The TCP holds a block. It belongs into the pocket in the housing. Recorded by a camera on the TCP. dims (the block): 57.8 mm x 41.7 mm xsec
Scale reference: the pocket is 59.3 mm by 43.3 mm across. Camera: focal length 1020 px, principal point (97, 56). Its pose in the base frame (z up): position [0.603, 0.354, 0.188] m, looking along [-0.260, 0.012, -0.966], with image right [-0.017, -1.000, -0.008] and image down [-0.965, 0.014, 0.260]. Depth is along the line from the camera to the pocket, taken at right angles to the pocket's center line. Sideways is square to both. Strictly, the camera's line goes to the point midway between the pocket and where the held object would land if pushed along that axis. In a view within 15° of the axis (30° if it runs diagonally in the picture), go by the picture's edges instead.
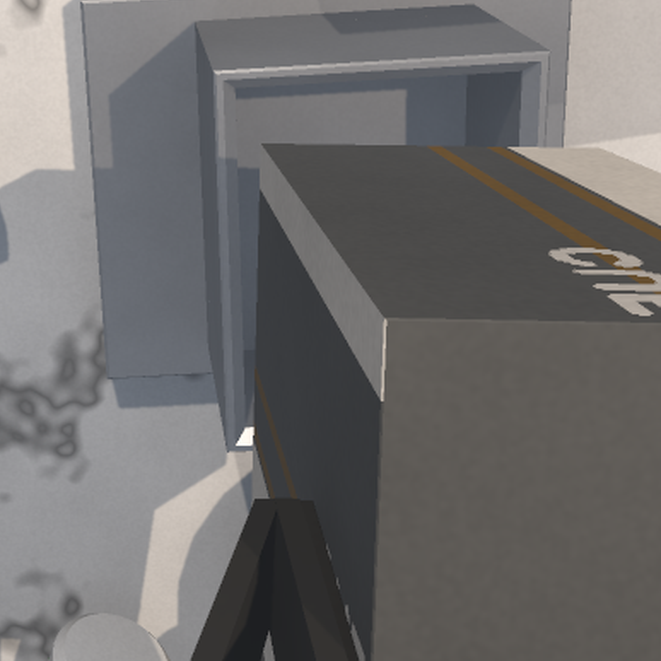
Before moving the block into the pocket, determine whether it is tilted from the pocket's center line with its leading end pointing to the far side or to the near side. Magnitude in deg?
9 degrees to the far side
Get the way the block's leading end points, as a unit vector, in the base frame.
[-0.16, -0.02, -0.99]
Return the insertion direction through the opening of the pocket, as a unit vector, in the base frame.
[0.00, 0.00, -1.00]
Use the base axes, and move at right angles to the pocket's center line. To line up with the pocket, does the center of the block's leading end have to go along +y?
No
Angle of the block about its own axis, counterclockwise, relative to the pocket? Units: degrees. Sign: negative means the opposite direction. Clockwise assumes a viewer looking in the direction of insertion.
-4
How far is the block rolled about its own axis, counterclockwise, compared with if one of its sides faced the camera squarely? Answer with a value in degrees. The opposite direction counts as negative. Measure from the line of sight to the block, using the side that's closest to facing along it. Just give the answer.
-36
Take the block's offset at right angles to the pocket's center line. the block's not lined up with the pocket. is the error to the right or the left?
to the left
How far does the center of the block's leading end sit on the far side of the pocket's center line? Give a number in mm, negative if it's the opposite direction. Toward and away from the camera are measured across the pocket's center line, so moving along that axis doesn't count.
-3
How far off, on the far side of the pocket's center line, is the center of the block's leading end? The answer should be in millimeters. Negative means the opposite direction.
-3
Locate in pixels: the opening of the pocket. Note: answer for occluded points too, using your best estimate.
(380, 264)
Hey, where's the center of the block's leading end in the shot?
(419, 370)
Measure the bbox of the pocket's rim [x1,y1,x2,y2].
[236, 74, 527, 435]
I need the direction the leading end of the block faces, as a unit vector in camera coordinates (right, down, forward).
[0.03, -0.10, 0.99]
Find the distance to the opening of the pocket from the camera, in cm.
16.9 cm
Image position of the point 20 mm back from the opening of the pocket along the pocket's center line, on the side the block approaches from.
(417, 330)
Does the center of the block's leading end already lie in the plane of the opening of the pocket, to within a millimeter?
No
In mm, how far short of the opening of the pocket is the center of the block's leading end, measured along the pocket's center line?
32 mm
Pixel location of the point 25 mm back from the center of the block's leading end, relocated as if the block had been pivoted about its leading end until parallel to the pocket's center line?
(491, 505)
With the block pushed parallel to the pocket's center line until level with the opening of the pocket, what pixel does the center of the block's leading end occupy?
(359, 257)
